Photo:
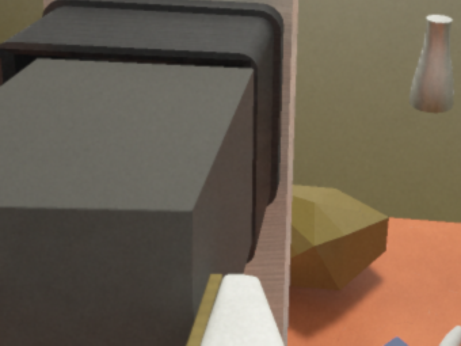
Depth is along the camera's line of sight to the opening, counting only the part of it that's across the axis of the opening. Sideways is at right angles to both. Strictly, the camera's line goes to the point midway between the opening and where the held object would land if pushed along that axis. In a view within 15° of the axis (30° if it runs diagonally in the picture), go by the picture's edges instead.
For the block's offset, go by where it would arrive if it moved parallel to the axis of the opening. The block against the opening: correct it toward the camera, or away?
away
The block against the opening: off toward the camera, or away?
toward the camera
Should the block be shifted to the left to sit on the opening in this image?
Yes
